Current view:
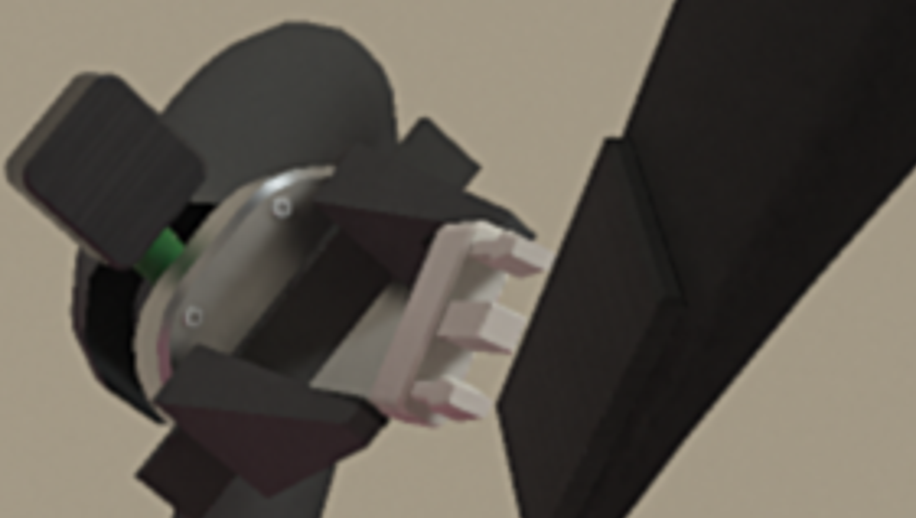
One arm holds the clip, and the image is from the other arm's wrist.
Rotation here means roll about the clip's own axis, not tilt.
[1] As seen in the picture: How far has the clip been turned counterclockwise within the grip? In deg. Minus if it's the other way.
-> 17
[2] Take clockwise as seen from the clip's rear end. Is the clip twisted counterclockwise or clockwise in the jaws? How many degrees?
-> 17° clockwise
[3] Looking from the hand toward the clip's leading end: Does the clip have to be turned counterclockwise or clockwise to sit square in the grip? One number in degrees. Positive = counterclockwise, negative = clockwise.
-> 17
